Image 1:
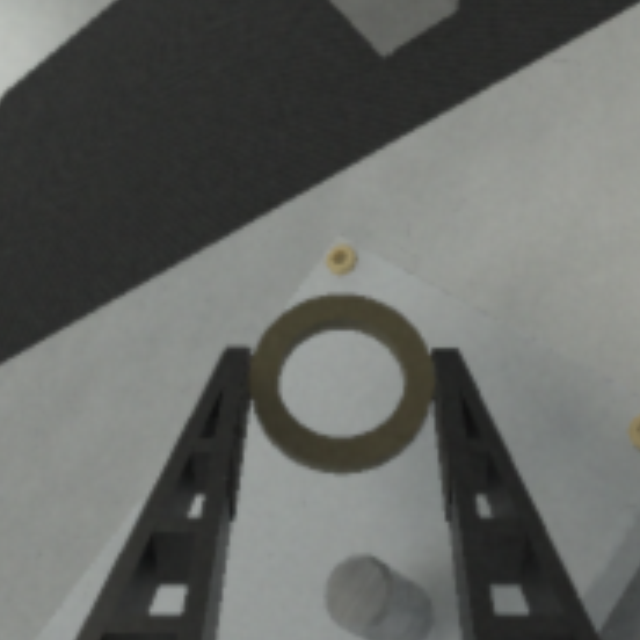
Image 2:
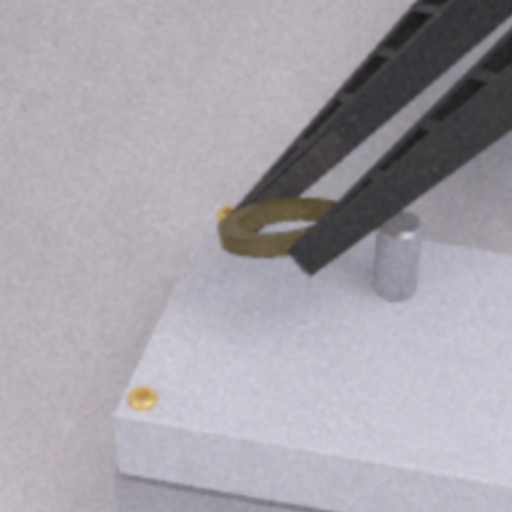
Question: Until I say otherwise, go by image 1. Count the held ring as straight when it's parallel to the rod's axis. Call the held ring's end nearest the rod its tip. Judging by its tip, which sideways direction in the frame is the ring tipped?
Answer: Left
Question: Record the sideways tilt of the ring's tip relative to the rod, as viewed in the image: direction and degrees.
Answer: Left, 21°
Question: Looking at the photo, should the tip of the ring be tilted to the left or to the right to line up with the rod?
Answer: To the right.
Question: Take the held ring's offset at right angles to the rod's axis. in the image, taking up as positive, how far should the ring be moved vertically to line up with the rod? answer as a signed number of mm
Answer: -32.3 mm
